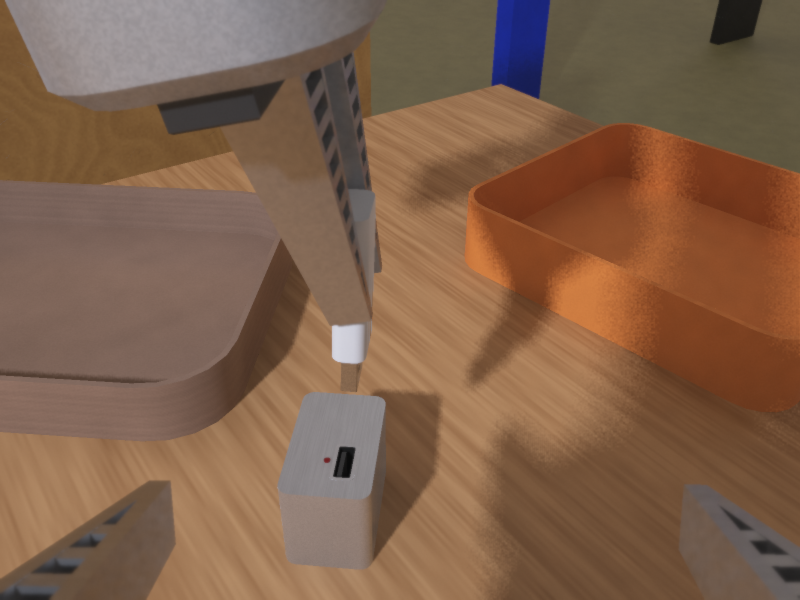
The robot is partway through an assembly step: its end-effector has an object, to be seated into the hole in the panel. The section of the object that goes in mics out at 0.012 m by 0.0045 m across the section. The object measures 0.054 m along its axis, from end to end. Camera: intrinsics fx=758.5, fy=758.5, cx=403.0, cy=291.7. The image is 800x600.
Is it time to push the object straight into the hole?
No. Tilt the object's rear end 2.5° to the left, pivoting on its leading end. Move the object 3.1 mm to the left. Then guide it straight in.
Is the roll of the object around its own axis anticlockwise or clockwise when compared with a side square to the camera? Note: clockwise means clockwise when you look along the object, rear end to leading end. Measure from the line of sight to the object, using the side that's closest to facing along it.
clockwise
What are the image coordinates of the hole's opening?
(344, 461)
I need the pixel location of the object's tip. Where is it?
(351, 378)
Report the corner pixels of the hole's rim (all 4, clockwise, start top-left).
(339, 446), (356, 447), (349, 478), (332, 477)
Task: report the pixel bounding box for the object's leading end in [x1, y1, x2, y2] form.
[340, 364, 362, 393]
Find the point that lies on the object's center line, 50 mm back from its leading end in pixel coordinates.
(354, 217)
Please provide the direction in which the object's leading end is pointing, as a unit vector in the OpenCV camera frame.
[-0.05, 0.84, 0.54]
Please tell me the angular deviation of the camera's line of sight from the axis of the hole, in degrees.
43.5°
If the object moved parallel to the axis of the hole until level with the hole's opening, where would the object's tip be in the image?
(354, 461)
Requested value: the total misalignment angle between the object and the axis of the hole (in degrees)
2.8°
